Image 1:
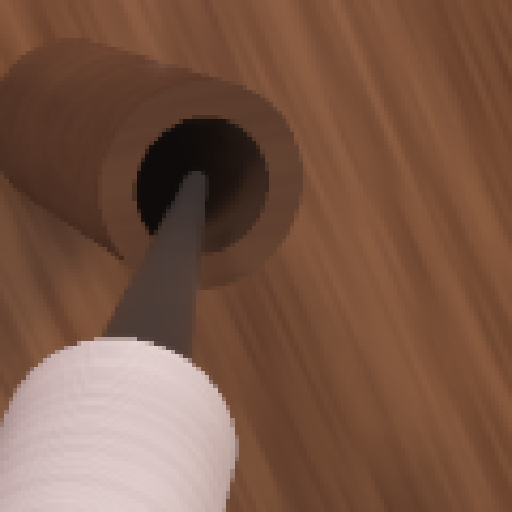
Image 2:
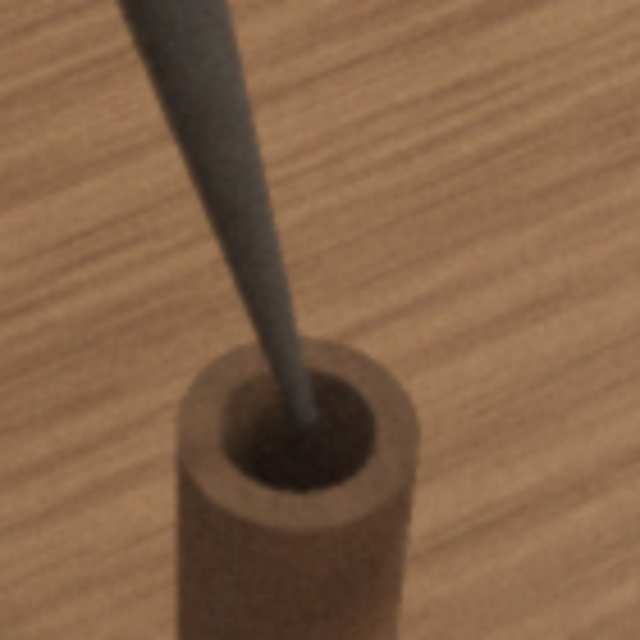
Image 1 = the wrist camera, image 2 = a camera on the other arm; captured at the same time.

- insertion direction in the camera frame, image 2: [0.00, 0.69, 0.73]
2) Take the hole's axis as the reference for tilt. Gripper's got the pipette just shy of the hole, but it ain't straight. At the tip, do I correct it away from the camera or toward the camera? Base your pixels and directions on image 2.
Away
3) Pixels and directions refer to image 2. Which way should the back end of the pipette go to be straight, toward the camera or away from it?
Toward the camera, by 16.4°.
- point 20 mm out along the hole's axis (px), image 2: [310, 206]
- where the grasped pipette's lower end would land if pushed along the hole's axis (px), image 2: [303, 421]
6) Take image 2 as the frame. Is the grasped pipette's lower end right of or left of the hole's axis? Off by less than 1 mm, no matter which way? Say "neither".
neither
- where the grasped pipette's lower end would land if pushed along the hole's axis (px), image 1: [194, 180]
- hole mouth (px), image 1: [201, 186]
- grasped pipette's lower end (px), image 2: [303, 417]
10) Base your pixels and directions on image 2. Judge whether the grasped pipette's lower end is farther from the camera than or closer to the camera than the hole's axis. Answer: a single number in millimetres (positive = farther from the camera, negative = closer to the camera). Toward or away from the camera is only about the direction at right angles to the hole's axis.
0.6
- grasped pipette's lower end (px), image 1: [195, 181]
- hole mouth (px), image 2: [297, 429]
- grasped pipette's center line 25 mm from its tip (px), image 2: [193, 63]
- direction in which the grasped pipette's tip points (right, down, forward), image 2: [0.27, 0.84, 0.46]
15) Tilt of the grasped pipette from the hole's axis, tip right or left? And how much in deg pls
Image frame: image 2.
right, 17.1 degrees
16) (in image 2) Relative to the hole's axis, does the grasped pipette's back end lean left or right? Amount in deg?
left, 17.1 degrees
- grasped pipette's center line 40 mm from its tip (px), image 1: [124, 425]
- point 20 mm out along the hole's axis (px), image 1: [270, 219]
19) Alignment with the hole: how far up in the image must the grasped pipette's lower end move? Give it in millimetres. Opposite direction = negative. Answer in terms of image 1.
-0.4
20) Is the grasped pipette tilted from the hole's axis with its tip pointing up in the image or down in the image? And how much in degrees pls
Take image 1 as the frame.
up, 15.3 degrees
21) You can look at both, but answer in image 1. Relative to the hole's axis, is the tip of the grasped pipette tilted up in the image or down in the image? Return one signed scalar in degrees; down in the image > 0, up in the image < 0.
-15.3
